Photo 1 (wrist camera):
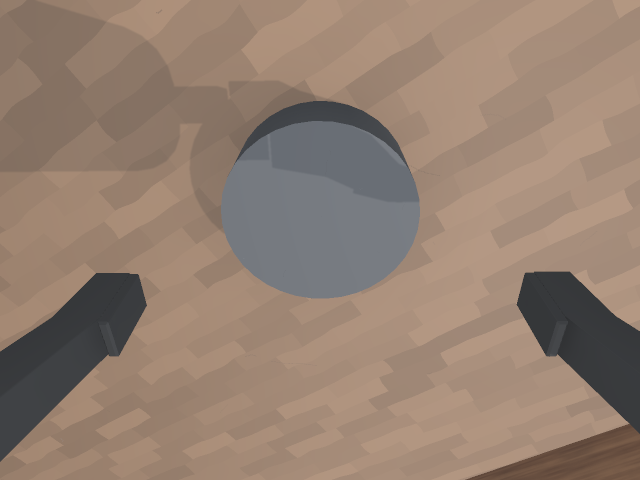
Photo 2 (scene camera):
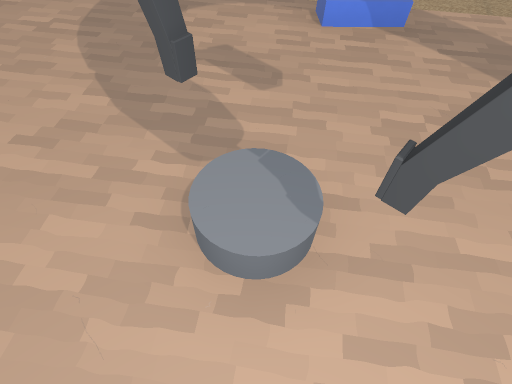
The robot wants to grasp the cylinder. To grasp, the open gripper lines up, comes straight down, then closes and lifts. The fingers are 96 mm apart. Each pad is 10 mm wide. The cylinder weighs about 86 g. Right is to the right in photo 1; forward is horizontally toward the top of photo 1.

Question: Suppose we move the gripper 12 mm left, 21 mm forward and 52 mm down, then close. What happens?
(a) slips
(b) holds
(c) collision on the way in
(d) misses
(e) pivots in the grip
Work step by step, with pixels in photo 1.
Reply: Open fingertips: (150, 144) and (439, 141)
Their height above the table: 19 mm
Way in: clear.
The fingers overlap it by 7 mm from their tips.
They meet a corner or a slope.
That's too steep for friction to hold.
Answer: a

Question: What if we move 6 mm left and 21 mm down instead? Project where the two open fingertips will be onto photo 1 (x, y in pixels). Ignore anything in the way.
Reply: (150, 246) and (474, 244)

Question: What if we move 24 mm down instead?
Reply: (171, 242) and (490, 240)

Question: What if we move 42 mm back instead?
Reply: (170, 401) and (488, 401)

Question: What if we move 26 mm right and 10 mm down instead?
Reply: (249, 269) and (603, 268)
